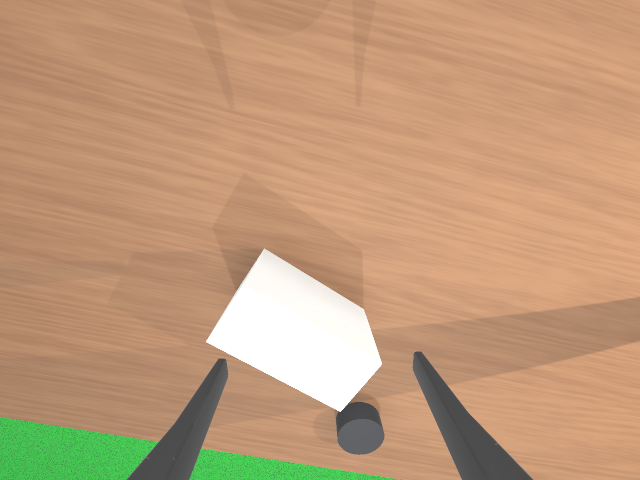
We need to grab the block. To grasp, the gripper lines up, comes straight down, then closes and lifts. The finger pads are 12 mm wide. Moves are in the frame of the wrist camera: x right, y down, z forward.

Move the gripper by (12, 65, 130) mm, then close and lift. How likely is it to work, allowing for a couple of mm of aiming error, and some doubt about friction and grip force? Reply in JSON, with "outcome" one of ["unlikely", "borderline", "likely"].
{"outcome": "unlikely"}

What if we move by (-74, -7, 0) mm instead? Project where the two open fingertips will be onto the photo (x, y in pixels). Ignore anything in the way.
(81, 353) and (268, 347)

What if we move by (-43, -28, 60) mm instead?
(197, 289) and (327, 285)

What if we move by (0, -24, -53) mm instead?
(170, 368) and (470, 358)
